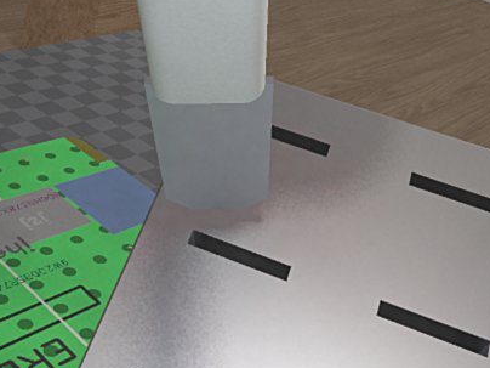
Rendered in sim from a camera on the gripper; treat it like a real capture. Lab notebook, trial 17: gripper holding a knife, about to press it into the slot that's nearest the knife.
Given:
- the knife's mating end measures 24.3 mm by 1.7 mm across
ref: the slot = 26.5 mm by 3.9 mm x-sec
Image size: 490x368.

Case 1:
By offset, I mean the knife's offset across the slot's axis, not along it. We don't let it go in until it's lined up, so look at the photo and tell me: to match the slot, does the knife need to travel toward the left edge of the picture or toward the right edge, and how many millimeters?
Toward the right edge, 5 mm
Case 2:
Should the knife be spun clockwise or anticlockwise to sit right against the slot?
clockwise
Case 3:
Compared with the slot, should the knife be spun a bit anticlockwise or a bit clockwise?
clockwise
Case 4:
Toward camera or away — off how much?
8 mm away from the camera.
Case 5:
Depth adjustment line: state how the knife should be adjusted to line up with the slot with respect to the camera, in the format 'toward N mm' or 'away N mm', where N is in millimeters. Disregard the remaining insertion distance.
toward 8 mm
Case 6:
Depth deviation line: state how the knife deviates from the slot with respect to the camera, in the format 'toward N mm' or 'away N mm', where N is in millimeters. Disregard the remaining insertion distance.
away 8 mm
